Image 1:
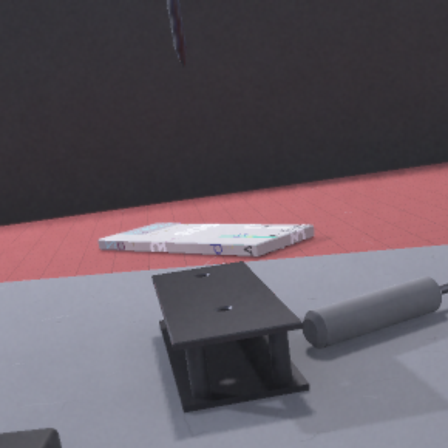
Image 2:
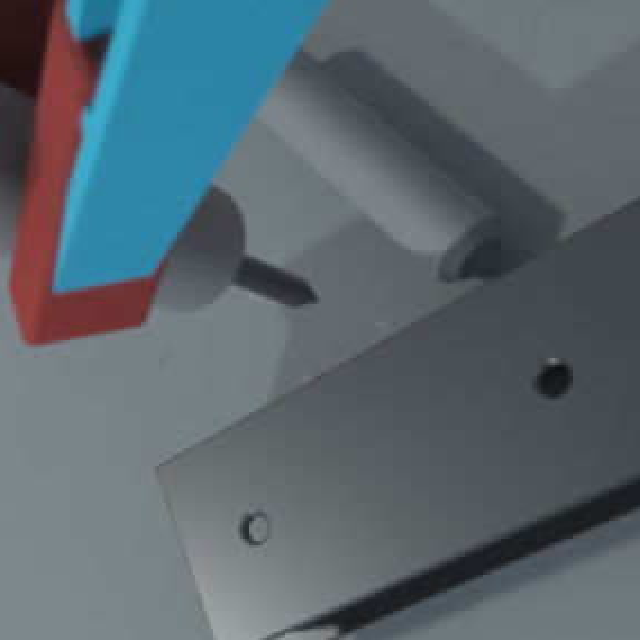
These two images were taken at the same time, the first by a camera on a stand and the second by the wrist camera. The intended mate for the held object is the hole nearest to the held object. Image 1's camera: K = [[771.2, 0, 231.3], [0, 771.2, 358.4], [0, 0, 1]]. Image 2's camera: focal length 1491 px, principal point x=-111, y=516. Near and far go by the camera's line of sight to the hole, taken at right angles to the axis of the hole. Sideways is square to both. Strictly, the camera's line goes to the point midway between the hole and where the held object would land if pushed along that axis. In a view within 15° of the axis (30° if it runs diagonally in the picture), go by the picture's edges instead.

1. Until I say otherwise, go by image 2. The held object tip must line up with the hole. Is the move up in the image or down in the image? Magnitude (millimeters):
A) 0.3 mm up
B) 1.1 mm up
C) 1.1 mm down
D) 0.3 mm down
B
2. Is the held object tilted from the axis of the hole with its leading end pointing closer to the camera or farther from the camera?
Farther
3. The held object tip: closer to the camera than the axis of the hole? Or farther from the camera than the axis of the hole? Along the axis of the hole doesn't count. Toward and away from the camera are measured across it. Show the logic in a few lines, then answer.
Image 2: leading end at x=316, y=300, hole at x=552, y=378
Image 1: leading end at x=183, y=67, hole at x=223, y=308
Let g be the gap along the axis, d the offset away from image 2's camera, and s the offset downward in image 2
s ≈ 1.1 mm
In image 2 it looks 22.9 mm out along the axis: 0.39 g + 0.92 d - 0.01 s = 22.9
In image 1 it looks 59.7 mm out along the axis: 0.97 g + 0.19 d + 0.17 s = 59.7
Solving: g = 61.6 mm, d = -1.2 mm
Answer: Closer
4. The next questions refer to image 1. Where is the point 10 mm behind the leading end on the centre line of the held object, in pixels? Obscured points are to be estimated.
x=176, y=23
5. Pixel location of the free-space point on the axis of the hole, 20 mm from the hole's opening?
x=213, y=235
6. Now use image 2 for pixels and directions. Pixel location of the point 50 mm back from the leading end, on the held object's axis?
x=12, y=178
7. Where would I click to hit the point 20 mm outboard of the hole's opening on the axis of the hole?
x=487, y=353
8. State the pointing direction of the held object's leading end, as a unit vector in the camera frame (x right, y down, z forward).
[0.66, 0.07, 0.75]
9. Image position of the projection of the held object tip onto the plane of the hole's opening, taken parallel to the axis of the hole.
x=557, y=389
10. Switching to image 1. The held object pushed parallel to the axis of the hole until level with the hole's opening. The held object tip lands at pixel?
x=217, y=309
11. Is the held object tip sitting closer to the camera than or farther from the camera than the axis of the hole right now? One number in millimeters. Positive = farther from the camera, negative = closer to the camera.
-0.1
